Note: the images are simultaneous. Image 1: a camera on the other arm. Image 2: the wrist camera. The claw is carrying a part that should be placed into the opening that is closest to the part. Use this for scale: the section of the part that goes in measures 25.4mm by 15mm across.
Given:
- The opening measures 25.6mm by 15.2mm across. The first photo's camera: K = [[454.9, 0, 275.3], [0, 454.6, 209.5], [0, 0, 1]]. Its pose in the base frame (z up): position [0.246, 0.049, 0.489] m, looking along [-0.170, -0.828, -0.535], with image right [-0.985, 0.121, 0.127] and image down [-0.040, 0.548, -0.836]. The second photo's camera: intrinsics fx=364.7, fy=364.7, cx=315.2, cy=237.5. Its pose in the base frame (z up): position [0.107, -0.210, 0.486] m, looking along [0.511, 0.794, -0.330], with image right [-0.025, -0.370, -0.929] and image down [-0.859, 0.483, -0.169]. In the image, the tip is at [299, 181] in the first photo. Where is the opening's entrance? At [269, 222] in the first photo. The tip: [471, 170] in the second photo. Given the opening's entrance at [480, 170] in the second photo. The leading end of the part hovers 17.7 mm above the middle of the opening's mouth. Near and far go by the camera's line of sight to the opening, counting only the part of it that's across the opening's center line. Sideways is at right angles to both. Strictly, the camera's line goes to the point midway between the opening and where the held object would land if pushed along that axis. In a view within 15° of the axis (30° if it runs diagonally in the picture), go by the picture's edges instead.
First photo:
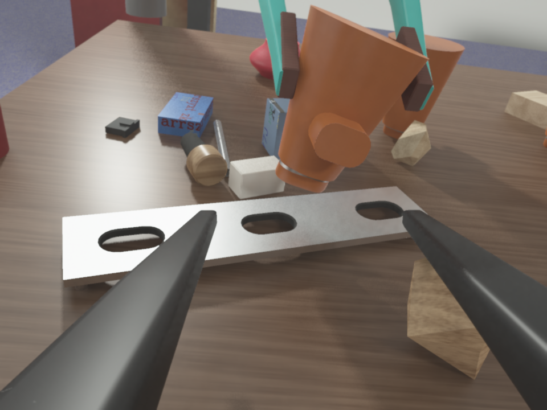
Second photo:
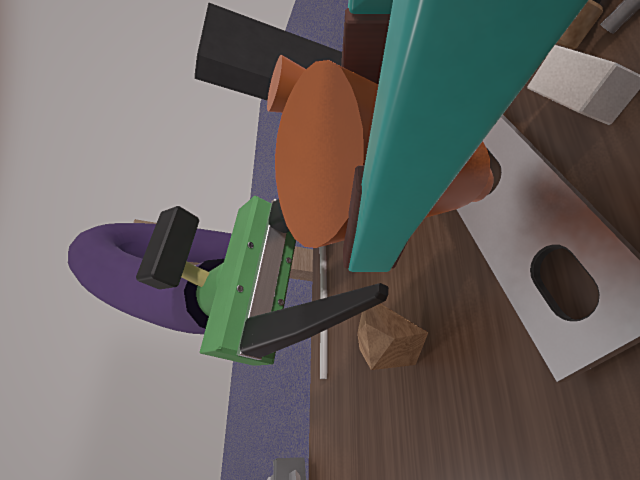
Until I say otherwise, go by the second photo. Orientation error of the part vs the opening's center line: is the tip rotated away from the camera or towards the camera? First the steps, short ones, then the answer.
If it were straight, the part would be seen about 51° from end-on
It's seen about 38° from end-on
Its back end leans 51 - 38 = 13° towards the camera, so its tip points away from the camera
Final answer: away
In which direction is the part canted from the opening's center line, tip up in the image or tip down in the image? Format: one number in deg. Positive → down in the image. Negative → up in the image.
-8
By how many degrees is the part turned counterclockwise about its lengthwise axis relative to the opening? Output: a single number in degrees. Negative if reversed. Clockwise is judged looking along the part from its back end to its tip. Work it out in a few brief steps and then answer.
Across its tip, its midline runs from [459, 145] to [483, 197]
Matched to the opening, that would run from [453, 152] to [491, 191]
So it's rolled about 18° clockwise
Final answer: -18
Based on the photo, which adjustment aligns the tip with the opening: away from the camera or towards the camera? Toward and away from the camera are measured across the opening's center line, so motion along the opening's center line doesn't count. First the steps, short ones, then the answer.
The second photo: tip at [471, 170], opening at [480, 170]
The first photo: tip at [299, 181], opening at [269, 222]
Let g be the gap along the axis, d the offset away from the second photo's camera, and s the offset downward in the second photo
s ≈ 1.1 mm
In the second photo it looks 3.0 mm out along the axis: 0.76 g + 0.65 d = 3.0
In the first photo it looks 21.2 mm out along the axis: 0.83 g - 0.43 d - 0.36 s = 21.2
Solving: g = 17.7 mm, d = -16.1 mm
Final answer: away
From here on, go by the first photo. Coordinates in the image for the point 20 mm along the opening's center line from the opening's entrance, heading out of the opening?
[274, 185]
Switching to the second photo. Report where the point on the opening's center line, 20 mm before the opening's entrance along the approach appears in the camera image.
[443, 159]
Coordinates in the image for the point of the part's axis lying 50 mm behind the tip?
[367, 163]
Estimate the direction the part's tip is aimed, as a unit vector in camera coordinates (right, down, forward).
[0.87, -0.04, 0.49]
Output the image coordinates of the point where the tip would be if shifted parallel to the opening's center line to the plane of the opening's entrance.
[506, 181]
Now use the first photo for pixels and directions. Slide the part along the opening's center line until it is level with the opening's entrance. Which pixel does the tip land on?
[293, 212]
